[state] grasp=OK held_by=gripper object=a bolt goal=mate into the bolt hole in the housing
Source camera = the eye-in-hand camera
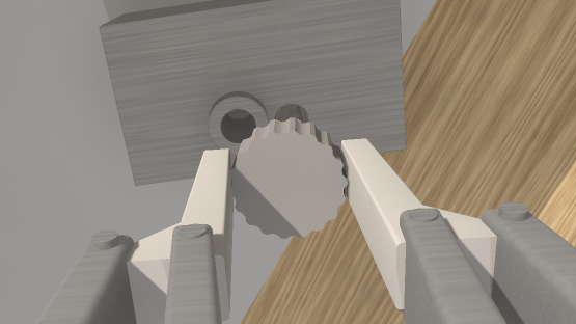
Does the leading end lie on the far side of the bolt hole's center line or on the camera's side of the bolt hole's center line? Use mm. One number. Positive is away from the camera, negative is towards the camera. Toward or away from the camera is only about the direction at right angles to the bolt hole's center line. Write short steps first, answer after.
Leading end at [291, 120], bolt hole at [238, 126]
Gap along the axis ≈ 9.0 mm
Pushed straight in, it lands at [289, 113]
Its miss has a component of 5.8 px towards the camera
Scale that way ≈ 2.75 px/mm
Offset = 5.8 / 2.75 = 2.1 mm
Answer: -2.1

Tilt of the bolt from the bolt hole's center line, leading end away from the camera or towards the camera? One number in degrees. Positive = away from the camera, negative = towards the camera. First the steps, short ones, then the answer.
Leading end at [291, 120]
50 mm back along its center line: [288, 176]
If it were straight, that would be at [308, 173]
The difference has a component of 0.6 px away from the camera
At about 3.66 px/mm, that's 0.6 / 3.66 = 0.2 mm
Its rear end leans asin(0.2 / 50) = 0° that way
Answer: 0

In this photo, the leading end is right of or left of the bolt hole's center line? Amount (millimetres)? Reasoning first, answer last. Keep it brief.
Leading end at [291, 120], bolt hole at [238, 126]
Gap along the axis ≈ 9.0 mm
Pushed straight in, it lands at [289, 113]
Its miss has a component of 52.7 px right
Scale that way ≈ 2.85 px/mm
Offset = 52.7 / 2.85 = 18.5 mm
Answer: Right, 18.5 mm

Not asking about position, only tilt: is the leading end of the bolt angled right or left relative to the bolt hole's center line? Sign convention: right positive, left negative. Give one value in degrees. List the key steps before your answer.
Leading end at [291, 120]
50 mm back along its center line: [288, 176]
If it were straight, that would be at [308, 173]
The difference has a component of 20.3 px left
At about 3.95 px/mm, that's 20.3 / 3.95 = 5.1 mm
Its rear end leans asin(5.1 / 50) = 6° that way, so its leading end points right
Answer: 6
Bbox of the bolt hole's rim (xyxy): [220, 109, 256, 143]
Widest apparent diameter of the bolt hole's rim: 36 px
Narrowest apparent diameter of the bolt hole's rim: 34 px
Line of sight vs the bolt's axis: 17 deg
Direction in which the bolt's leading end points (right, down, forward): [0.10, -0.38, 0.92]
